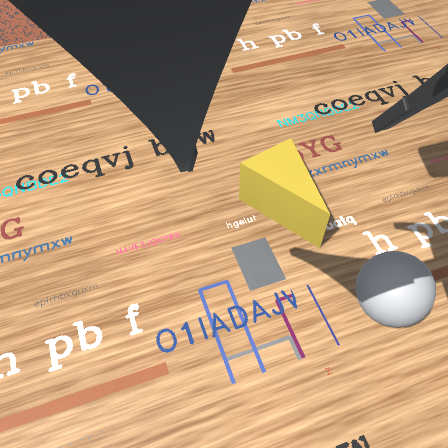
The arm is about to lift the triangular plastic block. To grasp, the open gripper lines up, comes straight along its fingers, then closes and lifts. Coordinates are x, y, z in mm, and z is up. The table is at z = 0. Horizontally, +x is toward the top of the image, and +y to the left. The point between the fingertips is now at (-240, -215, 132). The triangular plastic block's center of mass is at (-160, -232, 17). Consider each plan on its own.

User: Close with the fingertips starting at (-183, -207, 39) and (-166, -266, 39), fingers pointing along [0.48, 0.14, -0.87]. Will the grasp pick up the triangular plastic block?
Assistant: No

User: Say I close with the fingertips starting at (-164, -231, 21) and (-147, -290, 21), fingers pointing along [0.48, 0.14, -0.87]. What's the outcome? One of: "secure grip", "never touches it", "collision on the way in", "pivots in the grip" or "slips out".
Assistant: collision on the way in

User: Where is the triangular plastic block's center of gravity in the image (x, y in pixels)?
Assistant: (282, 188)

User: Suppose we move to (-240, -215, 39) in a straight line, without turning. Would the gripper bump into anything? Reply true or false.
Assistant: false

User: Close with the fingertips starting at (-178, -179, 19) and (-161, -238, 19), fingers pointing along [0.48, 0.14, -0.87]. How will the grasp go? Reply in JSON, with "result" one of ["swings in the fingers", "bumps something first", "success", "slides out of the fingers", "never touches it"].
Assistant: {"result": "bumps something first"}

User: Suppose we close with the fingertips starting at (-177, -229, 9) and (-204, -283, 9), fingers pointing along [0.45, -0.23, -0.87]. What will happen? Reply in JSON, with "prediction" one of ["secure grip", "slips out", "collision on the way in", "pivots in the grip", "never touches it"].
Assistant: {"prediction": "collision on the way in"}

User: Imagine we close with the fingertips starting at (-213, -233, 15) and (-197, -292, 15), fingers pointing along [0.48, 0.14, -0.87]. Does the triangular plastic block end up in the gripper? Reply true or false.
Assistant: false

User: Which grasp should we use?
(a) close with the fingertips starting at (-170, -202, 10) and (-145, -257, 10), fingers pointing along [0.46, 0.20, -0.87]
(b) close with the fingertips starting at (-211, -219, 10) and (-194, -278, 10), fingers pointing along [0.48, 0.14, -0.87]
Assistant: (a)
